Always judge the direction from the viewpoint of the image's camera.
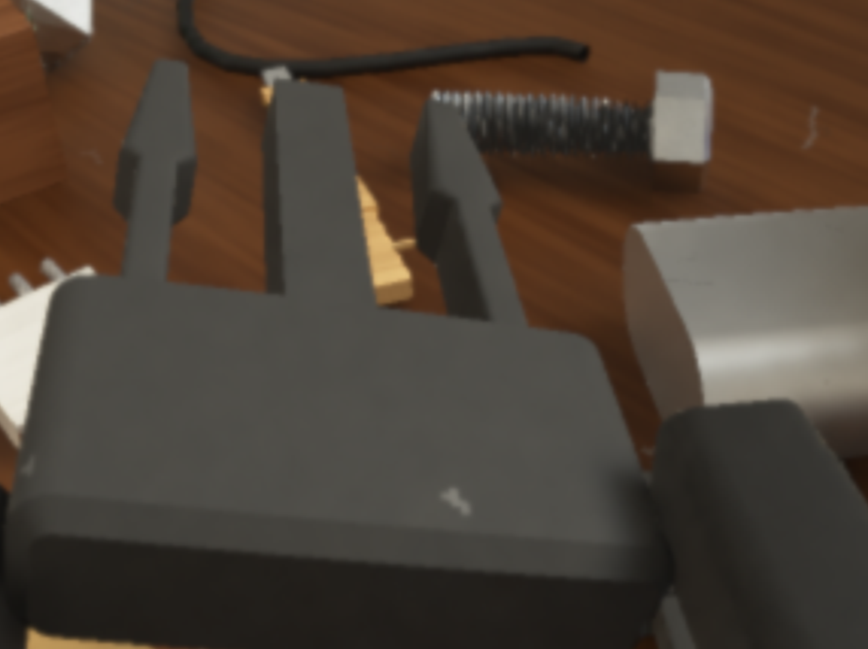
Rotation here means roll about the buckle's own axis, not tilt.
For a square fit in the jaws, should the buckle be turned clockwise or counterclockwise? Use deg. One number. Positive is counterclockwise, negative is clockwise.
15

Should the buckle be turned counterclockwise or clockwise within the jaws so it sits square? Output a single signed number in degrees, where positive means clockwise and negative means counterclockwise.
-15
